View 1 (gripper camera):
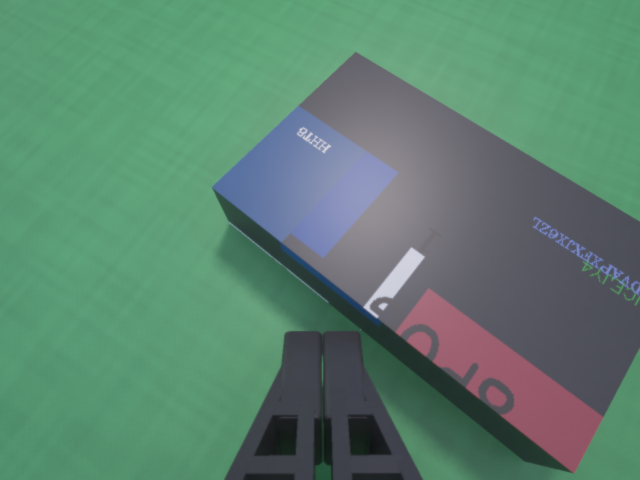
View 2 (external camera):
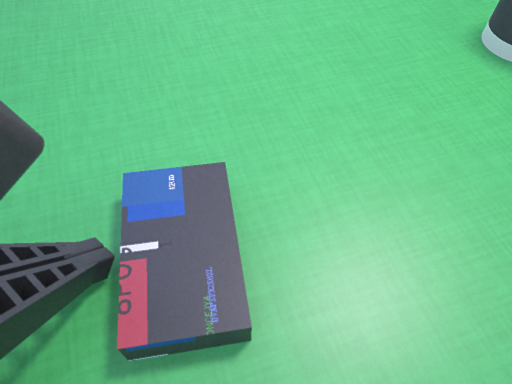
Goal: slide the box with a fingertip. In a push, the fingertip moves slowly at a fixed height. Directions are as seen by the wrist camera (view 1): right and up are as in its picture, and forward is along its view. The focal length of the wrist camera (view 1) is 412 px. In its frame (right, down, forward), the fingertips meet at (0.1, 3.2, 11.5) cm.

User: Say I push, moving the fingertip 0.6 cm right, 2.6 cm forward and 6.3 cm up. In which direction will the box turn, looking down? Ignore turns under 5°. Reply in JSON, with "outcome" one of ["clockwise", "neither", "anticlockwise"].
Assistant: {"outcome": "clockwise"}

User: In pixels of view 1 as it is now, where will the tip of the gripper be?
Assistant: (339, 149)

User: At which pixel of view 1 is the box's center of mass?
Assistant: (431, 235)
